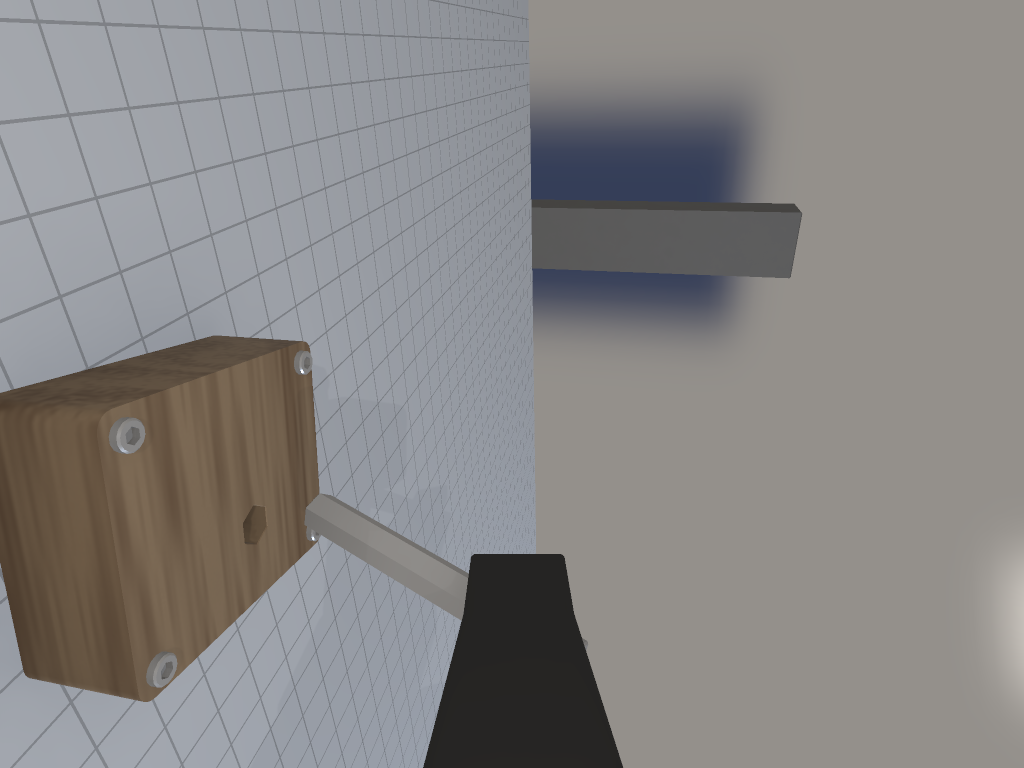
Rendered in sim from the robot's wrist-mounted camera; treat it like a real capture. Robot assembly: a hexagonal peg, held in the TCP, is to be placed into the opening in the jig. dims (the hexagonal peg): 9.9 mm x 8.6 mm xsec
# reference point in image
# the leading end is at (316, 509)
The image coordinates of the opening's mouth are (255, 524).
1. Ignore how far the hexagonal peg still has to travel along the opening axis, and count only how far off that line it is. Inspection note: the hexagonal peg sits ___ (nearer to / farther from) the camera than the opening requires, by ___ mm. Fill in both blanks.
Farther from, 5.4 mm
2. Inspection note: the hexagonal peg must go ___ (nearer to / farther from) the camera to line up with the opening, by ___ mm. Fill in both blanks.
Nearer to, 5.4 mm
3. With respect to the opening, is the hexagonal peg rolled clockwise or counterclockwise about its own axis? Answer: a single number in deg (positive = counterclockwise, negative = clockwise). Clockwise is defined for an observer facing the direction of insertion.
2
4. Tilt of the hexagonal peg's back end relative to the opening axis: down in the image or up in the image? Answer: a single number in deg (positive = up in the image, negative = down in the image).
-19
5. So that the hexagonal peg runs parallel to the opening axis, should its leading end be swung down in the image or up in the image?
down
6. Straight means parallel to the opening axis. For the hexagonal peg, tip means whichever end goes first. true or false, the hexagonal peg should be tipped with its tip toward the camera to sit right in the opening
true
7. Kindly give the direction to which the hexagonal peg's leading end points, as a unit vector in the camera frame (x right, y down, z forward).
[-0.85, -0.34, 0.41]
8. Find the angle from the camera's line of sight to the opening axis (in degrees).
58
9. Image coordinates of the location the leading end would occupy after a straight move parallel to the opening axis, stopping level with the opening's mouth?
(272, 503)
